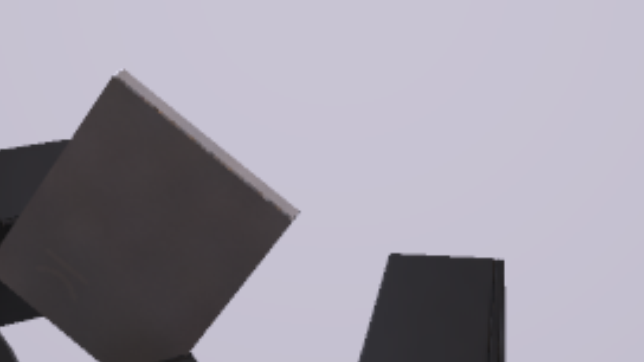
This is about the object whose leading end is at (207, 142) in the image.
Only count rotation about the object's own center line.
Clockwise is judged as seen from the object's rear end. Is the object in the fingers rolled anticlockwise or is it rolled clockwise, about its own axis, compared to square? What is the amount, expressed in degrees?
Clockwise, 29 degrees
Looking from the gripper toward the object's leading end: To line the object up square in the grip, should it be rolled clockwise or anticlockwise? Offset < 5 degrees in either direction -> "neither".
Anticlockwise
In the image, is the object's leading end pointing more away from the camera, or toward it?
Toward
